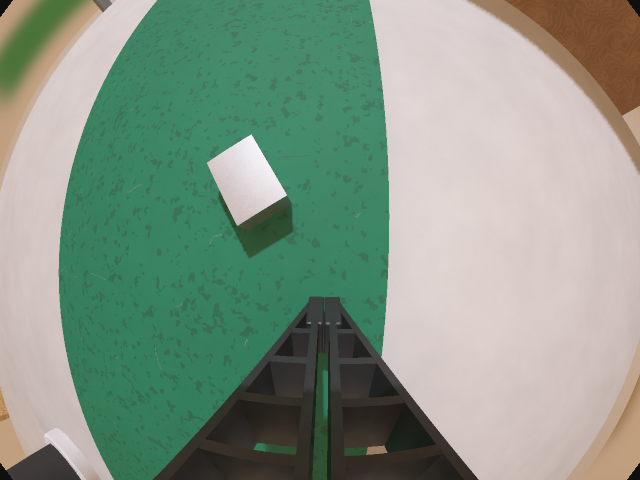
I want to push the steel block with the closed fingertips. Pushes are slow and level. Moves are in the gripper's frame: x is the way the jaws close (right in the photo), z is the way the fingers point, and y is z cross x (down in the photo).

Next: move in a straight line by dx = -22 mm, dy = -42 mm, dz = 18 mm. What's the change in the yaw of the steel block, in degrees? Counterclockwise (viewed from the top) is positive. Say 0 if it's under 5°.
14
